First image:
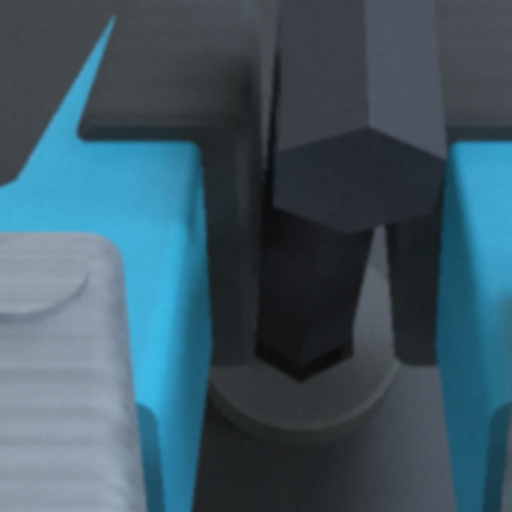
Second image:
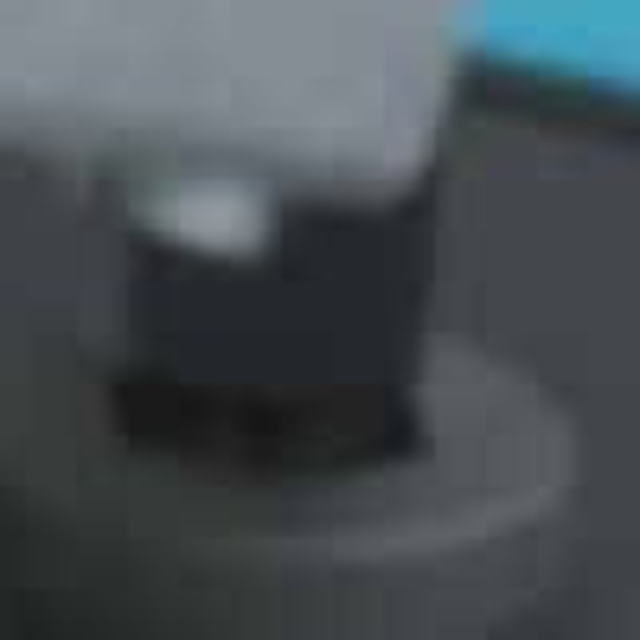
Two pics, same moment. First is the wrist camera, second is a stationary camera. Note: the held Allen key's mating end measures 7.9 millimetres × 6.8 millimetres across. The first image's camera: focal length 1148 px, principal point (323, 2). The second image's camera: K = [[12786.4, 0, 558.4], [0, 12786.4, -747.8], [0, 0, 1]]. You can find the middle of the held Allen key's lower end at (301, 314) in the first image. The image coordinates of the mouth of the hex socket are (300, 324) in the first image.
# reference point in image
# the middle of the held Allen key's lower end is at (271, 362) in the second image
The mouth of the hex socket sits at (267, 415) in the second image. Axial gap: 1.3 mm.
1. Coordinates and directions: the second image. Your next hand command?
It's lined up and straight, so push it straight in.
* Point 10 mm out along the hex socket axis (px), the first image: (312, 251)
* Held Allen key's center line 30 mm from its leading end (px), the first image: (343, 34)
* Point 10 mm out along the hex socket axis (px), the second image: (298, 31)
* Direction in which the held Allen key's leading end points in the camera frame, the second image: [-0.08, 0.95, 0.31]
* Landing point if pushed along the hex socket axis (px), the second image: (267, 414)
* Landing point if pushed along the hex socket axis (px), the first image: (299, 323)
